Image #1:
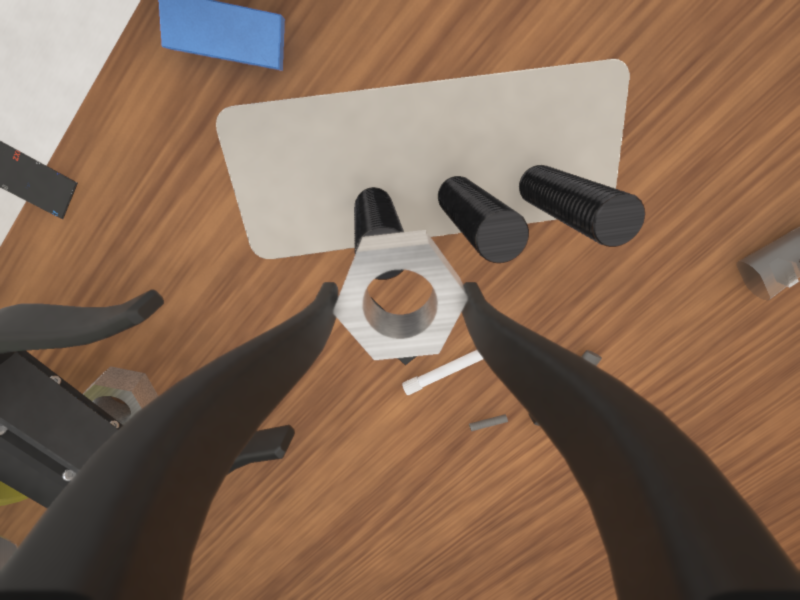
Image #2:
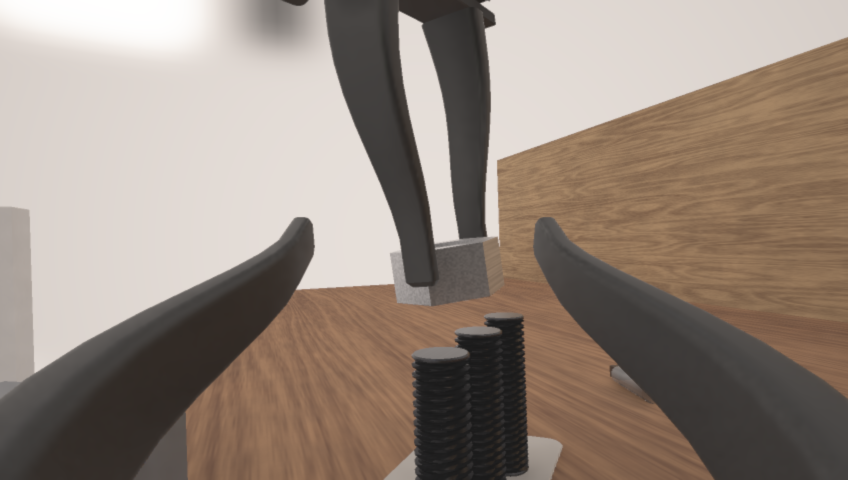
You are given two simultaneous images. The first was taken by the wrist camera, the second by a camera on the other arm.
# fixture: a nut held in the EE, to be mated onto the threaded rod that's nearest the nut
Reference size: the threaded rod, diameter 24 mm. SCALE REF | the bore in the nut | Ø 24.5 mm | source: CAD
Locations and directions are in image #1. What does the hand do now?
Swing the nut's back end 5° to the right and 5° further from the camera, pivoting on its leading end. Shift the nut 4.0 mm to the left and 4.3 mm nearer to the camera. Then guide it straight on.

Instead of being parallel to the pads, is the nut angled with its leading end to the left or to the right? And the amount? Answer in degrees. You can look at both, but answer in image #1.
0°
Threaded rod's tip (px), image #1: (383, 255)
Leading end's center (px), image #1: (400, 284)
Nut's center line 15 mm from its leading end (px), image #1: (400, 299)
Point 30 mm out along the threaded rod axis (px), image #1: (388, 284)
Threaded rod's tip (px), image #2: (440, 352)
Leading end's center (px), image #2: (451, 294)
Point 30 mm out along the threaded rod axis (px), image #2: (438, 277)
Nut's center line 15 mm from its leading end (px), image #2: (446, 257)
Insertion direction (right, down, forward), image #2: [0.03, 1.00, 0.00]
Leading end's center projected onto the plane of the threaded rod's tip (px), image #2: (453, 350)
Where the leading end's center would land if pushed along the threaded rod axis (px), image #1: (394, 262)

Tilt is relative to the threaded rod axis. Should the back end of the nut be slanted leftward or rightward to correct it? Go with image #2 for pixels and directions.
It should be slanted rightward.

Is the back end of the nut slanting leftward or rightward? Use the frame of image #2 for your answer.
It slants leftward.
